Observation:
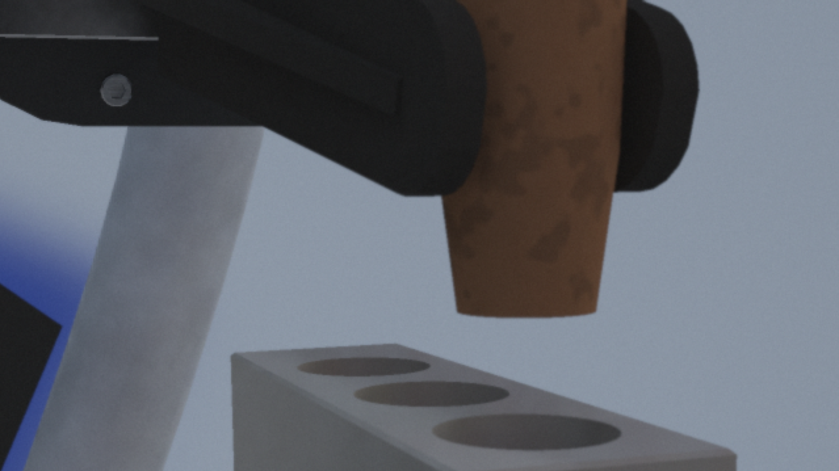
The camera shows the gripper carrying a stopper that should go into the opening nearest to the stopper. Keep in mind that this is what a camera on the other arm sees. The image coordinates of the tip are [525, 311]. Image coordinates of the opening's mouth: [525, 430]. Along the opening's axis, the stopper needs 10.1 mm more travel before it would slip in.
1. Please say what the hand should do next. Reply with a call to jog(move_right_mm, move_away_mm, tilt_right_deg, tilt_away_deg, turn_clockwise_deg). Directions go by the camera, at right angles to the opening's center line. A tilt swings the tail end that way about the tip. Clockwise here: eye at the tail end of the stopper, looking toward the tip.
jog(0.0, 0.0, 0, 0, 0)
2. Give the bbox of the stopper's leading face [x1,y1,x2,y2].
[456, 305, 595, 318]
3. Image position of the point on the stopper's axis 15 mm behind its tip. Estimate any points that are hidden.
[526, 128]
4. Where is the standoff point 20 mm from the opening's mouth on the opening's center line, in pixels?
[526, 191]
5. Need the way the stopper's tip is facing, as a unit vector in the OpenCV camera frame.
[0.02, 0.99, 0.13]
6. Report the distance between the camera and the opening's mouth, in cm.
10.2 cm
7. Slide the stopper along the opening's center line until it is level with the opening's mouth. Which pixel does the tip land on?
[525, 430]
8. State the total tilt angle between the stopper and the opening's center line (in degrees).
0.0°
